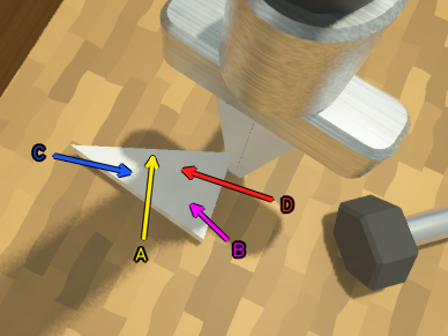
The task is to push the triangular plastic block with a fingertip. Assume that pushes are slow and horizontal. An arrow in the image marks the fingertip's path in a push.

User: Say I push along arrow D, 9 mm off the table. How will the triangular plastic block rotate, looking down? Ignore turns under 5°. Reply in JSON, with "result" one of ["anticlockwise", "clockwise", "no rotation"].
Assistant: {"result": "anticlockwise"}
